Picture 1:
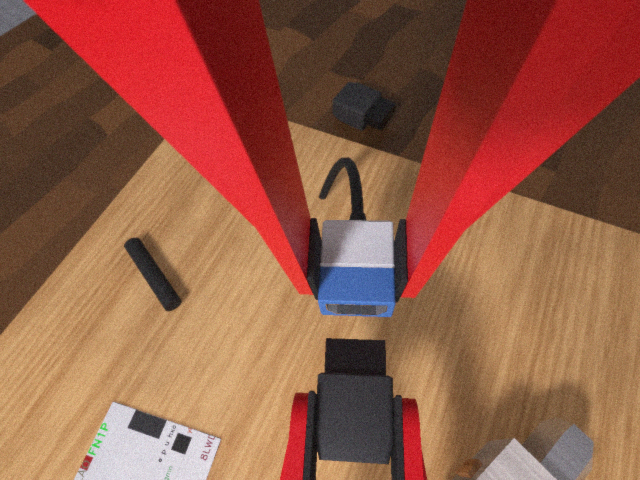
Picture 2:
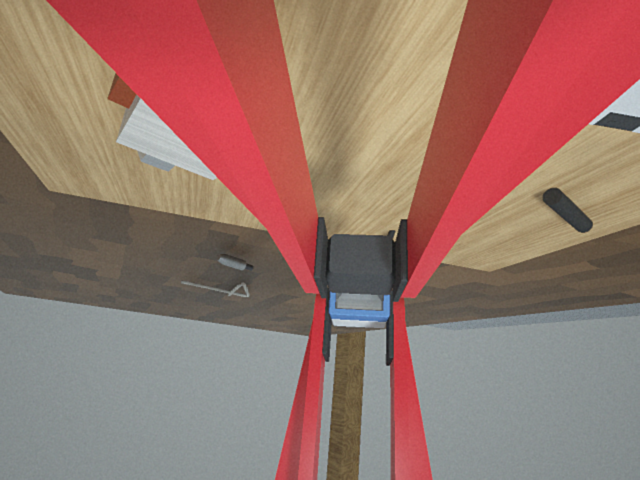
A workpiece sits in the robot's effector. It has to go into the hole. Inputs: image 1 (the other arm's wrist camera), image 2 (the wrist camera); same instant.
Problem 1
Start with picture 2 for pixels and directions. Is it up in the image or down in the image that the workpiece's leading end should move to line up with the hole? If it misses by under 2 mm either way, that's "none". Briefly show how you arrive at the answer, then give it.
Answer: Tip at (360, 282), hole at (359, 296)
Gap along the axis ≈ 10.0 mm
Pushed straight in, it lands at (360, 288)
Its miss has a component of 8.6 px up in the image
Scale that way ≈ 2.35 px/mm
Offset = 8.6 / 2.35 = 3.7 mm
=> down
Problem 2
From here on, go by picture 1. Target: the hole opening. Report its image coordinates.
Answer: (356, 309)
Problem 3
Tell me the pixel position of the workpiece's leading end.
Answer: (355, 342)
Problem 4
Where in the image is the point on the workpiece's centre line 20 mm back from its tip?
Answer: (354, 407)
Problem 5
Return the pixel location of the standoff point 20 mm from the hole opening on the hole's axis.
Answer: (355, 372)
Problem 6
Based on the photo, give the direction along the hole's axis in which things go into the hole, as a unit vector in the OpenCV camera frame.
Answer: [0.06, -0.89, 0.45]
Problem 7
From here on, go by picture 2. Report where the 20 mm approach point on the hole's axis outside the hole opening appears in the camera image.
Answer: (359, 284)
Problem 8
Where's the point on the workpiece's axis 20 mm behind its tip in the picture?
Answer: (360, 267)
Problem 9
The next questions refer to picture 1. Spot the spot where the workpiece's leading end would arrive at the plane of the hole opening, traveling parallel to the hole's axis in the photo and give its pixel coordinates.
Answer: (355, 312)
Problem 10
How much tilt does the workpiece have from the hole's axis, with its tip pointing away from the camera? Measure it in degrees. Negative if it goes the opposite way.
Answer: 0
